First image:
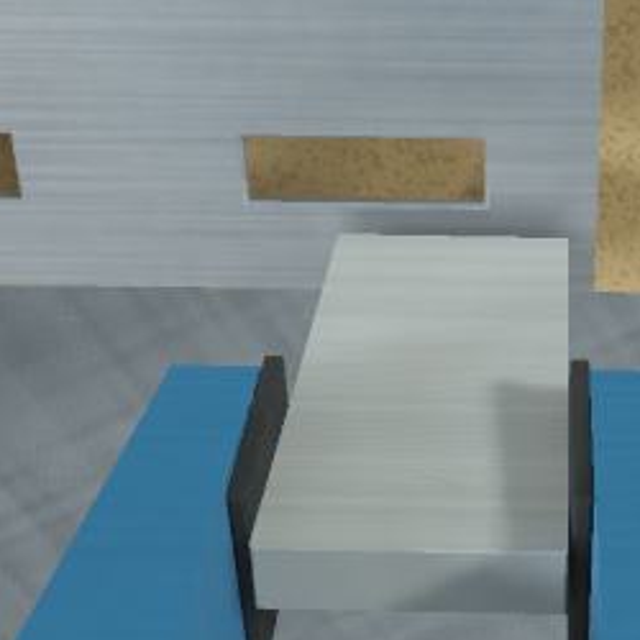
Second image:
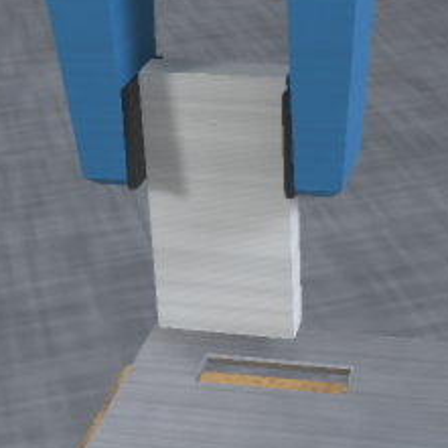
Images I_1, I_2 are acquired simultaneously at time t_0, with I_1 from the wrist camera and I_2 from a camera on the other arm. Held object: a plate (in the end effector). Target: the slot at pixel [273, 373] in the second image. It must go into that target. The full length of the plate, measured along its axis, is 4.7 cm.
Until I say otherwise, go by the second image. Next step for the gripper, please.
Move the plate 6.7 mm right and 10.6 mm toward the camera. Then guide it straight in.
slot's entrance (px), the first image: (364, 172)
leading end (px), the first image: (453, 261)
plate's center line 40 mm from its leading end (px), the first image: (417, 521)
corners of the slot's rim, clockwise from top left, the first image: (241, 138), (484, 141), (485, 206), (247, 203)
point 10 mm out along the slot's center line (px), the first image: (353, 219)
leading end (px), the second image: (230, 324)
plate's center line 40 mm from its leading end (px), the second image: (218, 107)
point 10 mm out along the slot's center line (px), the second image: (270, 321)
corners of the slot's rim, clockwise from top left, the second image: (206, 354), (351, 367), (343, 393), (194, 379)
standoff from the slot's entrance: 3.5 mm
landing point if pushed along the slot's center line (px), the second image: (231, 341)
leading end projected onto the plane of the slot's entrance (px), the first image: (455, 244)
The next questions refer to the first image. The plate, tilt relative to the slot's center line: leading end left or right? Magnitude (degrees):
right, 1°
